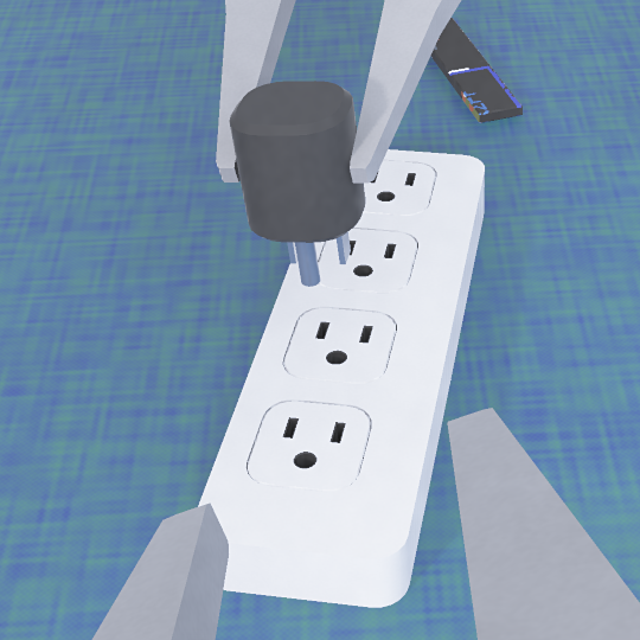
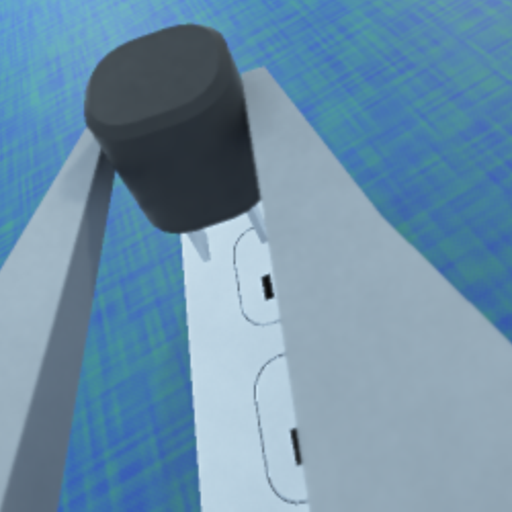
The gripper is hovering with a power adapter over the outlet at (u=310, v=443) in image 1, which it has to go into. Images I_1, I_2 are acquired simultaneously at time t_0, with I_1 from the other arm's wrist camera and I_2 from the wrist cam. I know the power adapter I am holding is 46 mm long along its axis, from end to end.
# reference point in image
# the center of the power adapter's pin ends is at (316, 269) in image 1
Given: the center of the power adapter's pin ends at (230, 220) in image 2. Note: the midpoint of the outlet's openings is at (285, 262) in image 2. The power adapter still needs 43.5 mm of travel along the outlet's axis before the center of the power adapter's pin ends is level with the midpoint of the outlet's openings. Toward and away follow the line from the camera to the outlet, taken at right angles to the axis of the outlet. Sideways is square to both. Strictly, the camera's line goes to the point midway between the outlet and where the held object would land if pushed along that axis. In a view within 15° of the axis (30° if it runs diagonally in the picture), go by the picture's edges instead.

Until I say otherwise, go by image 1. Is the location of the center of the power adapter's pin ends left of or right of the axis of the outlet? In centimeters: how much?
Right, 0.55 cm

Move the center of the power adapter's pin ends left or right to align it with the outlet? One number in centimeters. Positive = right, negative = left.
-0.55

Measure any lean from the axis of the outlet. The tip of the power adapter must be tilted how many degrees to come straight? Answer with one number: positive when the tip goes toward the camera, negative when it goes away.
-5°

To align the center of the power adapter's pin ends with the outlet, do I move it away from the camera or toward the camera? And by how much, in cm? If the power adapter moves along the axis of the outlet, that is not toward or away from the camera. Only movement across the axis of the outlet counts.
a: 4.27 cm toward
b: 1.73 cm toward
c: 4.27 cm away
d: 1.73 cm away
b

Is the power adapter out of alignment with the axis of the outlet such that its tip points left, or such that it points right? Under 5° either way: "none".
none

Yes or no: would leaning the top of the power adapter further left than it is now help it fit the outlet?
no

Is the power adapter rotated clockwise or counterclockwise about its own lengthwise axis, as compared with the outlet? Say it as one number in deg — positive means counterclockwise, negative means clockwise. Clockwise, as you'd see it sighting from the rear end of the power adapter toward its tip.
0

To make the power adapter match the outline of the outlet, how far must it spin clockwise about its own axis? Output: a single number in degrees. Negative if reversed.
0
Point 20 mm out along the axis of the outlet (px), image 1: (304, 387)
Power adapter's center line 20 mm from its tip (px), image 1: (305, 200)
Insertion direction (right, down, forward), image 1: [0.01, 0.77, 0.64]
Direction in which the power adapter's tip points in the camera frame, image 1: [0.08, 0.81, 0.58]
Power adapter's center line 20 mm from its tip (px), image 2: (200, 162)
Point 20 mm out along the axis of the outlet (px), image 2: (259, 219)
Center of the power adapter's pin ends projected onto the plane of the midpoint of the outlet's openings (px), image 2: (297, 323)
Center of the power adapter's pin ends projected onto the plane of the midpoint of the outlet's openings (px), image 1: (326, 396)
